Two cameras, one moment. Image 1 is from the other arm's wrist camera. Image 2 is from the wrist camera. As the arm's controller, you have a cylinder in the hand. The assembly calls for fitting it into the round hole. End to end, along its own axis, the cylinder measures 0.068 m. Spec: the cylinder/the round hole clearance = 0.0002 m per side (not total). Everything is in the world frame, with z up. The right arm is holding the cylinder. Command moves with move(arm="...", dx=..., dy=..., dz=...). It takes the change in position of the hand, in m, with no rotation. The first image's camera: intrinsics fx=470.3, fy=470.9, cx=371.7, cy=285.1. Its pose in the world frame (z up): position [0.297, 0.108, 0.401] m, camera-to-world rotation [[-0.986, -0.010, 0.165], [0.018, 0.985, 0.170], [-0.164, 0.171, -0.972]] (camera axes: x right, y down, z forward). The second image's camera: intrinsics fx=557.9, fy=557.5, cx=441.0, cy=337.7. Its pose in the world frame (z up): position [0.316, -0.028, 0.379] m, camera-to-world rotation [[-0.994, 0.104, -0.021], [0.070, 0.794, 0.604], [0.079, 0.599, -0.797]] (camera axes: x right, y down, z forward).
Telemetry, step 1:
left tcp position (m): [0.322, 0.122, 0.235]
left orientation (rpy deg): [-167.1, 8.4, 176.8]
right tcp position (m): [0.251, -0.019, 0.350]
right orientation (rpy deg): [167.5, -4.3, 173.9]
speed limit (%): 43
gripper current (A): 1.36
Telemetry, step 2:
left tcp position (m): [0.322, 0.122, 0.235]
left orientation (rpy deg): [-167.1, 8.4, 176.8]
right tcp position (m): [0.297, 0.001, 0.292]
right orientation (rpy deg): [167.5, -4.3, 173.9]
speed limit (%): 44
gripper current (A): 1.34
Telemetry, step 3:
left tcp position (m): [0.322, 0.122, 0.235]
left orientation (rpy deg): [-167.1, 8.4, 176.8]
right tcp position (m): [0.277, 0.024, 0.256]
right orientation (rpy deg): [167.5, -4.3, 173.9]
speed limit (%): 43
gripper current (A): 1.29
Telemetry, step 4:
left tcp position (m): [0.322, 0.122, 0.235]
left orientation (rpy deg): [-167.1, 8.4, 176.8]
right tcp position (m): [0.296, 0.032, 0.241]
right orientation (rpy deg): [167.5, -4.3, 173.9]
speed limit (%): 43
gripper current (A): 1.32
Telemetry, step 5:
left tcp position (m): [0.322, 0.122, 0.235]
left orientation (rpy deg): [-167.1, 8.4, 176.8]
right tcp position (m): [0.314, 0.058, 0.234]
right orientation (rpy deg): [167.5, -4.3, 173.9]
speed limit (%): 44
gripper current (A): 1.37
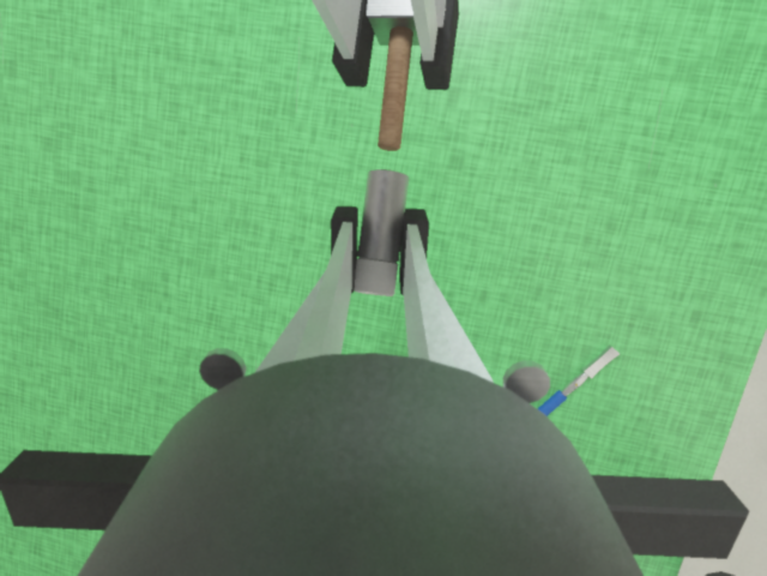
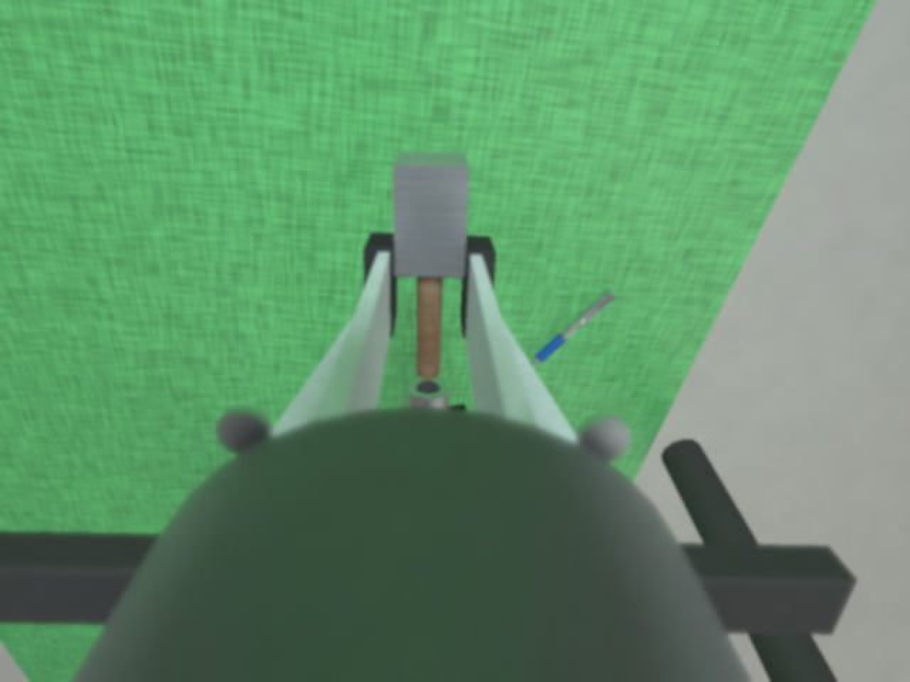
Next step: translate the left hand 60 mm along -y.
move(arm="left", dx=0.000, dy=-0.060, dz=0.000)

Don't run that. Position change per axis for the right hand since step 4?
[0.018, 0.026, -0.007]
